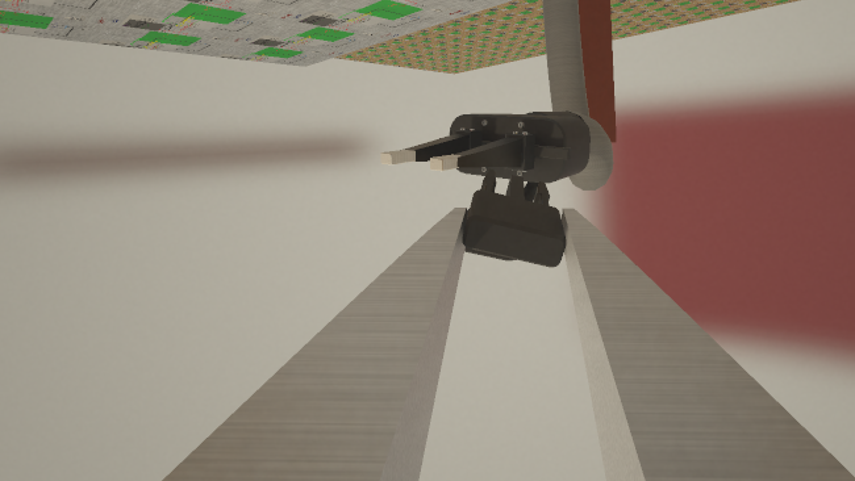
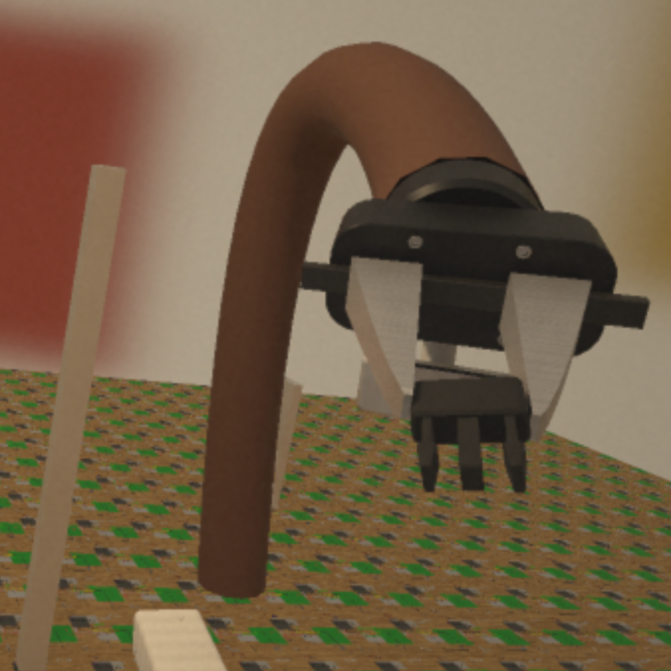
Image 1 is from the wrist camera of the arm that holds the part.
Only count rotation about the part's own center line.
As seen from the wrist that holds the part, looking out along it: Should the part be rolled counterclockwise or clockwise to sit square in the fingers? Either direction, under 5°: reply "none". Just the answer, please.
Counterclockwise
